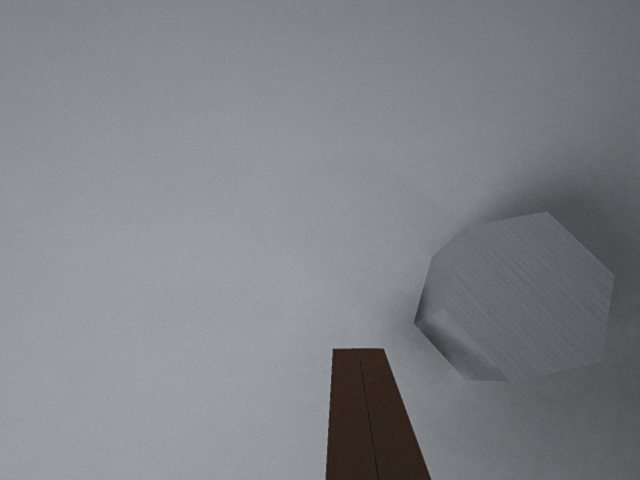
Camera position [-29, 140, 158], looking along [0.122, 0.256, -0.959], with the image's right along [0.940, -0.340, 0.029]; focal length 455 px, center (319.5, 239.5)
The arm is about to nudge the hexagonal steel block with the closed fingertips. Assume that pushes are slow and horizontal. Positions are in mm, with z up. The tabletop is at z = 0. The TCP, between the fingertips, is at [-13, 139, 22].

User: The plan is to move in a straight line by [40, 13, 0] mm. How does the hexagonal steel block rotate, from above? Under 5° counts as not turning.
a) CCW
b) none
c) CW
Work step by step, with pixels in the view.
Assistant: The push goes from [356, 358] to [461, 271].
In the view, it goes mostly right.
The center of mass is at [503, 301]. Projected to the push's height, it's at [508, 299].
The push's line passes above the center of mass.
Pushing right, above the center of mass, turns it clockwise.
Answer: c
